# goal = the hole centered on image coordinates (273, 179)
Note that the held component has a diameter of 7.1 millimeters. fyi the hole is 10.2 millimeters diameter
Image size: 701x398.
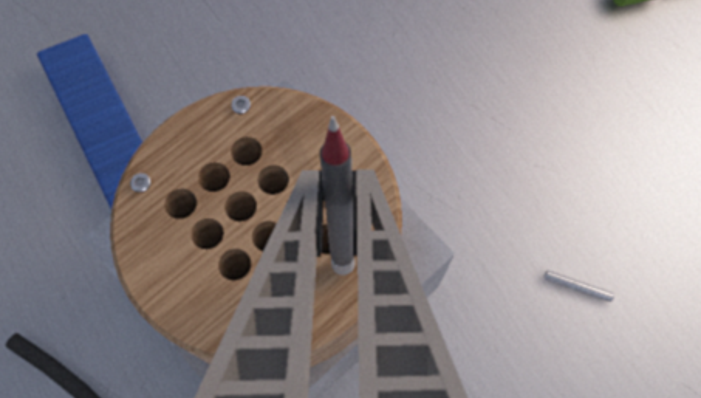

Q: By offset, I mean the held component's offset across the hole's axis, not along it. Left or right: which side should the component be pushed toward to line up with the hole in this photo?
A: left
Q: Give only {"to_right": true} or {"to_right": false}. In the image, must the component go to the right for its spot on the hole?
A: {"to_right": false}
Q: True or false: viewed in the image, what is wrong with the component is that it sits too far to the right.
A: True
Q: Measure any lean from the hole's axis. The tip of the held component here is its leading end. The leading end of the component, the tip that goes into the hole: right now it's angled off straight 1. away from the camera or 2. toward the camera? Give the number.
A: 2
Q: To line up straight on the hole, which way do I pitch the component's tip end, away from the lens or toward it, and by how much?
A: Away from the lens, 6°
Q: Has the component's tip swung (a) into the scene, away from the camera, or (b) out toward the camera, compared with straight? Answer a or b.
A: b
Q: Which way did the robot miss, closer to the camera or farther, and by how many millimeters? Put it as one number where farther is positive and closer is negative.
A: -32.9 mm
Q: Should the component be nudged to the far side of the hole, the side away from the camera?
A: Yes
